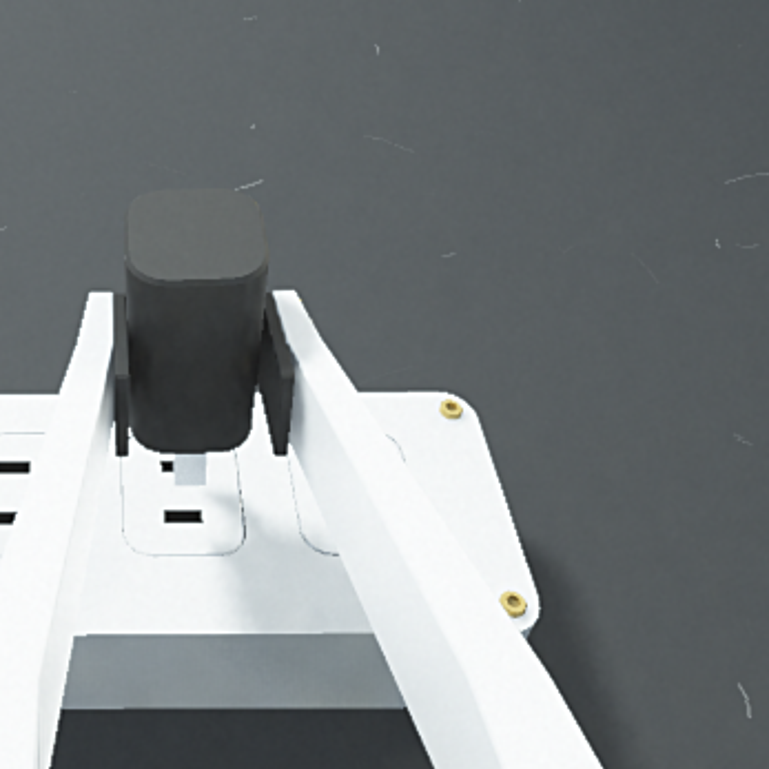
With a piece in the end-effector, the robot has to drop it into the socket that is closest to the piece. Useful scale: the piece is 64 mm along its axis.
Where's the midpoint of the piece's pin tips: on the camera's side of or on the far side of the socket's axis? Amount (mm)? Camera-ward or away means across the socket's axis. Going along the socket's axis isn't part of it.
far side, 1 mm
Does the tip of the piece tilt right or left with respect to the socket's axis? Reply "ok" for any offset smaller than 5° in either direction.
ok
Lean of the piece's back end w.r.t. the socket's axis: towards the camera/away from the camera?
towards
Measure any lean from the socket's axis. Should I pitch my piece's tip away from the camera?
No.
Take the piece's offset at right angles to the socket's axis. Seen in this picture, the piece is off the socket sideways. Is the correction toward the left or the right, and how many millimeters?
Toward the left, 1 mm
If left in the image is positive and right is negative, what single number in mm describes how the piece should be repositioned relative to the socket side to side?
+1 mm
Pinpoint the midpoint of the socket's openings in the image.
x=181, y=490
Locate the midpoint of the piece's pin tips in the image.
x=187, y=457
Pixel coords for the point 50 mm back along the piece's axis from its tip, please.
x=193, y=290
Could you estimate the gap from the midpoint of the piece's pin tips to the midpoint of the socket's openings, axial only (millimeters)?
10 mm
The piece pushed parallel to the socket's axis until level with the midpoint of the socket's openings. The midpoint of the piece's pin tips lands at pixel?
x=185, y=487
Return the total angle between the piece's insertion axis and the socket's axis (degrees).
2.7°
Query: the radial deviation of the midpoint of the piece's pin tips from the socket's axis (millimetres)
1 mm
